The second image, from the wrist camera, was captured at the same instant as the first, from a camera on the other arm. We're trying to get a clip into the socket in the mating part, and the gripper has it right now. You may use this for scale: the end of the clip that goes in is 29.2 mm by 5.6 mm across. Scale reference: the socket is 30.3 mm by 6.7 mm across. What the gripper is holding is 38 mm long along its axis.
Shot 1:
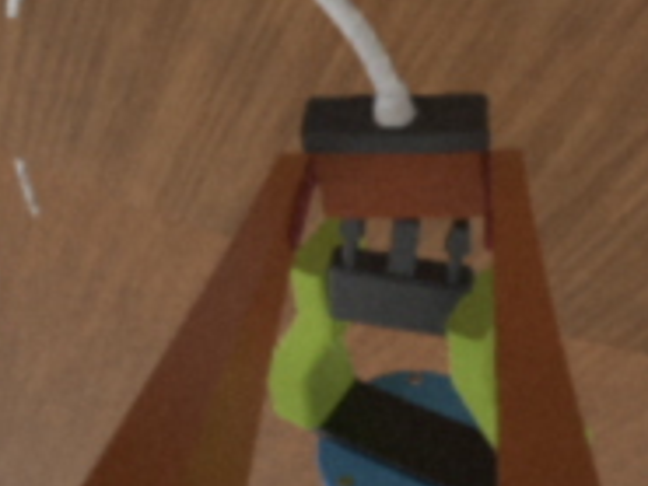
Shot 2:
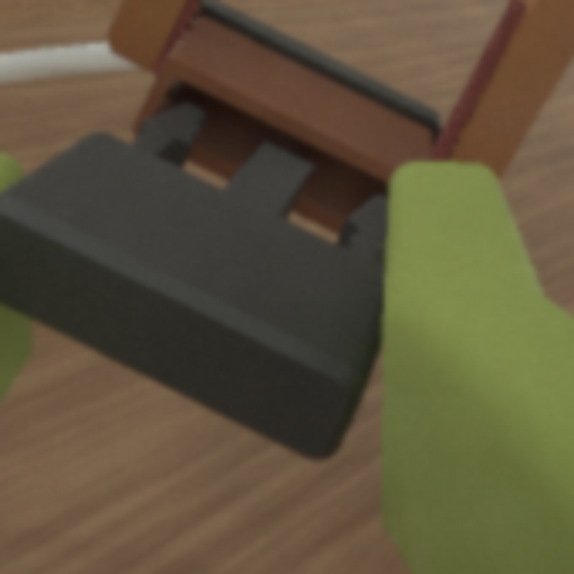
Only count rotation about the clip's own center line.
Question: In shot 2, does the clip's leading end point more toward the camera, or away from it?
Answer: away
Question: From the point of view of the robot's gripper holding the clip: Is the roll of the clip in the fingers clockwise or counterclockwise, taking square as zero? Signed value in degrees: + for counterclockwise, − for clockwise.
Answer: -22
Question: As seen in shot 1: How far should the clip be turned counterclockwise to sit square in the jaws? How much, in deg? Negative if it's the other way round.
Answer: -22
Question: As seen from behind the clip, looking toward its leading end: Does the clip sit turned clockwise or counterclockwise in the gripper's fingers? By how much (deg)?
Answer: clockwise, 22°
